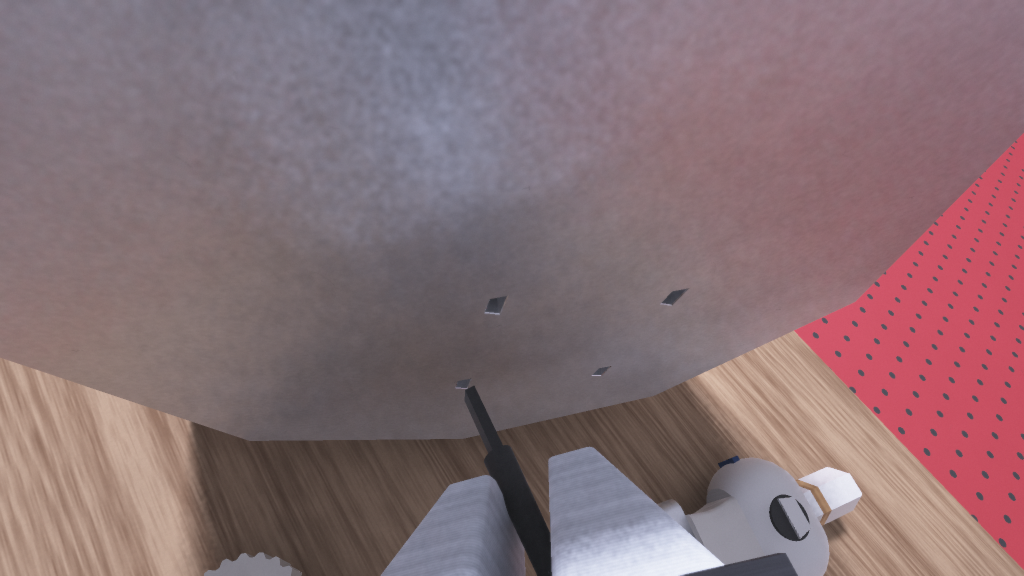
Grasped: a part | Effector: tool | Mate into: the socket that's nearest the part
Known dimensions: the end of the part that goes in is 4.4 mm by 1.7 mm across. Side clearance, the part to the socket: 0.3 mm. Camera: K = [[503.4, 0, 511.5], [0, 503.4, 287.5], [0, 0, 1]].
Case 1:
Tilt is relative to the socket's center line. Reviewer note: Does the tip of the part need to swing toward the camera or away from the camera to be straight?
The tip needs to swing 14° toward the camera.
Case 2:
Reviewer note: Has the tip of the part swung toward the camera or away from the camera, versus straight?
The tip has swung 14° away from the camera.
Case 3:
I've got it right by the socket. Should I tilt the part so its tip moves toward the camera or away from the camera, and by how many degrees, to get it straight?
Tip toward the camera, 14°
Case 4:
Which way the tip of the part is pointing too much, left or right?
It points too much to the left.
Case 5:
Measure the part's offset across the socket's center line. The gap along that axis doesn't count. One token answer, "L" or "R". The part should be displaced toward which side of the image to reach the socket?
L
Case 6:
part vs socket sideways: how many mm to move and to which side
0.8 mm, left
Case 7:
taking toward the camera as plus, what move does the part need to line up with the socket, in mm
-3.1 mm
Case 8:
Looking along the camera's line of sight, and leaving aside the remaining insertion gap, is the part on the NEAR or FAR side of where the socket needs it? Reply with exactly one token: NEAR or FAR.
NEAR
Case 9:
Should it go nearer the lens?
No
